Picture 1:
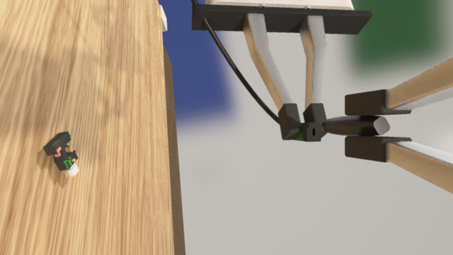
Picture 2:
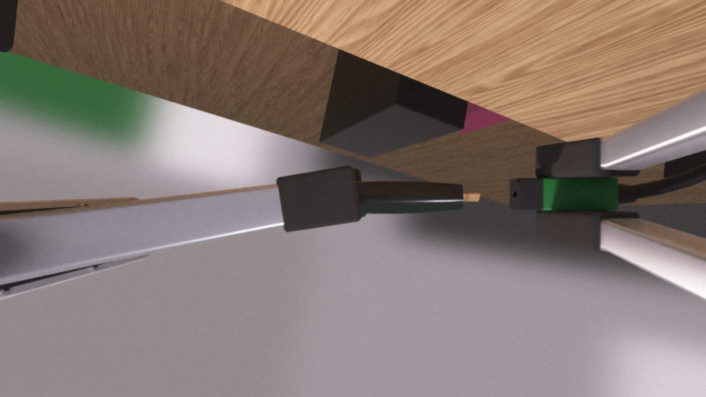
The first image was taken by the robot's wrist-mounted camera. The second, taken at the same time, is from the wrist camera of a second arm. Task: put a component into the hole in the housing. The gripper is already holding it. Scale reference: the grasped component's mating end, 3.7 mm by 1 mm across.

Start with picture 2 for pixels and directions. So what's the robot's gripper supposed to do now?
Turn the component 30.8 deg clockwise, as seen from its back end. Shift the component 0.8 mm up in the image and 3.6 mm farther from the camera. Then guide it straight in.

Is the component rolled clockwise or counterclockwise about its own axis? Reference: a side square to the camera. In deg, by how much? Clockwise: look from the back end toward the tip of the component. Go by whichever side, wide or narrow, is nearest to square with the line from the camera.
Hard to tell from this view: somewhere between 6.0 deg counterclockwise and 40.0 deg counterclockwise. I'd look again from closer, or from another side.

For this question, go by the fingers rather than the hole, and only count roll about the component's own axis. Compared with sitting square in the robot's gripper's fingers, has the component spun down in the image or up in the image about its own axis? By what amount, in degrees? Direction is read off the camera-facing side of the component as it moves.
Unclear from this view: somewhere between 57.0 deg up and 23.0 deg up. I'd look again from closer, or from another side.
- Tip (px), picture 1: (323, 125)
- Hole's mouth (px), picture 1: (313, 132)
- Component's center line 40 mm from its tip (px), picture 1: (373, 125)
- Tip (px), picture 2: (479, 197)
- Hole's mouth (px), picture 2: (514, 194)
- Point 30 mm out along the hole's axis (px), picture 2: (403, 194)
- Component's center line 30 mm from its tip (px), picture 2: (367, 197)
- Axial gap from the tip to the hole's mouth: 10.0 mm
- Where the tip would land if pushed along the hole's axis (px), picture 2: (518, 197)
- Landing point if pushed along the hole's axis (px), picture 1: (315, 125)
